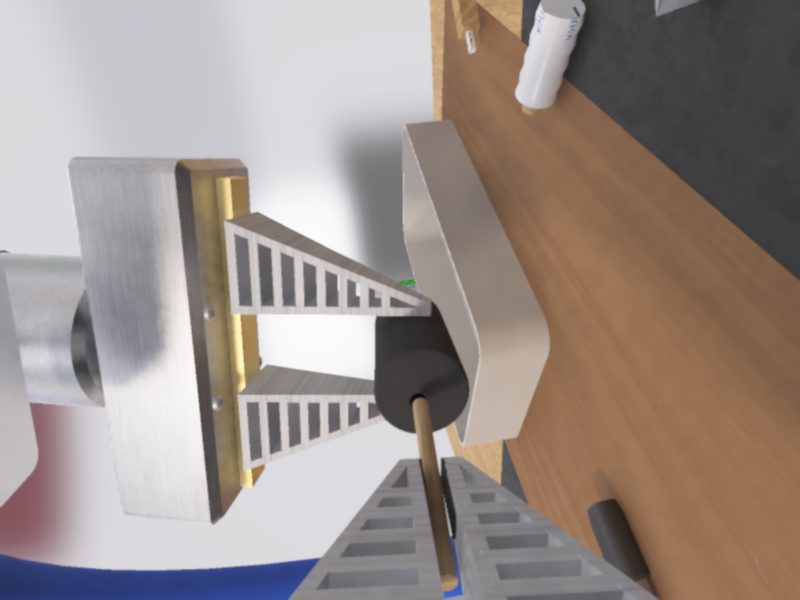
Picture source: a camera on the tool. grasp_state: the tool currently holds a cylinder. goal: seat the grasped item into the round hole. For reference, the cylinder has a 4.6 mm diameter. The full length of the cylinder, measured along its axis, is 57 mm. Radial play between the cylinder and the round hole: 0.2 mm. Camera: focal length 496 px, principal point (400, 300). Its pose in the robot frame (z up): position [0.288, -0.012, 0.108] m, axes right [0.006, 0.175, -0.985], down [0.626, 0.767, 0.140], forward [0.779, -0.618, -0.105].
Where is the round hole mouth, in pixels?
(418, 401)
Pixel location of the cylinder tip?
(420, 404)
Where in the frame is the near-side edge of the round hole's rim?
(417, 393)
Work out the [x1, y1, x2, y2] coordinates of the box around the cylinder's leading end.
[412, 398, 428, 410]
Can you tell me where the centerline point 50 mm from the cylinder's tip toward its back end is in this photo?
(441, 549)
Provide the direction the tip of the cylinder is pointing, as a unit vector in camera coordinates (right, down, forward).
[-0.05, -0.41, 0.91]
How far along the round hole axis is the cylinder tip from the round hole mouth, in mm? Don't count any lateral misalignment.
5.0 mm
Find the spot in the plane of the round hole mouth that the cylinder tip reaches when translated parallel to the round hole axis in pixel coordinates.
(419, 396)
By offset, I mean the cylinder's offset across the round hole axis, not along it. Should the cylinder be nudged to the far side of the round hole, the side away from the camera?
Yes
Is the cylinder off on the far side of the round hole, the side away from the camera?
No
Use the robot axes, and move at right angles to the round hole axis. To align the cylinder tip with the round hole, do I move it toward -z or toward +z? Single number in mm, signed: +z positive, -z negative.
+0.2
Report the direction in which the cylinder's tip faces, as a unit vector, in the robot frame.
[0.46, -0.88, -0.10]
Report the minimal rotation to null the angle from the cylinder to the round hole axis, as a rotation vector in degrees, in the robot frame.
[0, -1, 8]
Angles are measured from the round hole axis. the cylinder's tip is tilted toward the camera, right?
yes
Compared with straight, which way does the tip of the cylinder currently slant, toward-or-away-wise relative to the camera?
Toward the camera
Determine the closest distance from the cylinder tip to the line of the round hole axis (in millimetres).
1.5 mm
